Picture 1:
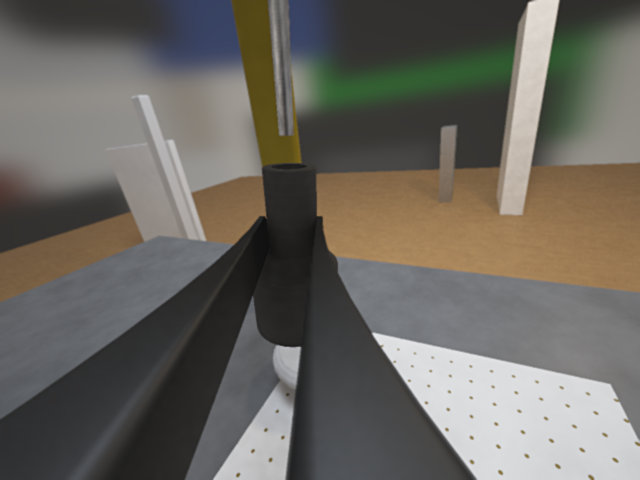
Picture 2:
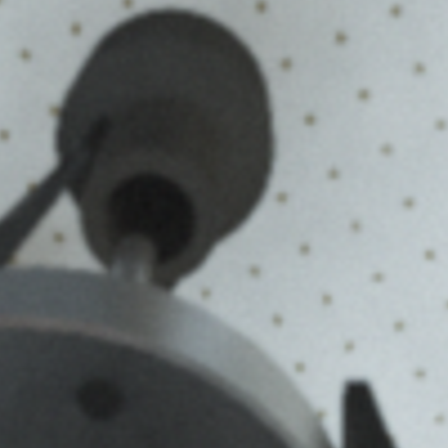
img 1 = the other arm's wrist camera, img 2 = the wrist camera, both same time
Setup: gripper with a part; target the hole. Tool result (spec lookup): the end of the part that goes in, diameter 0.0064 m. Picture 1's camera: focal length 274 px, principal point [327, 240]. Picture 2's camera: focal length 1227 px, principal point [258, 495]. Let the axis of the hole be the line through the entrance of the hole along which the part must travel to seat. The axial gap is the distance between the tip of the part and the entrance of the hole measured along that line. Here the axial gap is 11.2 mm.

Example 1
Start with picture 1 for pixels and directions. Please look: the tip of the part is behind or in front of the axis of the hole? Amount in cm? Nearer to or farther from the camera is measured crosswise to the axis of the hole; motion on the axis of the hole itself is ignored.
0.2 cm in front
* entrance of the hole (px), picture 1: [289, 166]
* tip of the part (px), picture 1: [286, 135]
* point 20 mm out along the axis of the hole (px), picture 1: [286, 108]
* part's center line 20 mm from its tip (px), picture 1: [282, 69]
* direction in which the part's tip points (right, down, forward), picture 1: [0.01, 0.92, 0.40]
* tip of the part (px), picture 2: [136, 253]
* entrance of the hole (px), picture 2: [149, 220]
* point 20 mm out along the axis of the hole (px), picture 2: [139, 265]
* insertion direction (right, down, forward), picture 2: [-0.01, -0.49, 0.87]
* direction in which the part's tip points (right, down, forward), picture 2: [-0.01, -0.49, 0.87]
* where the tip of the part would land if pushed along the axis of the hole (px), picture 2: [141, 228]
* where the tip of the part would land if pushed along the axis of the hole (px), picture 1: [288, 167]
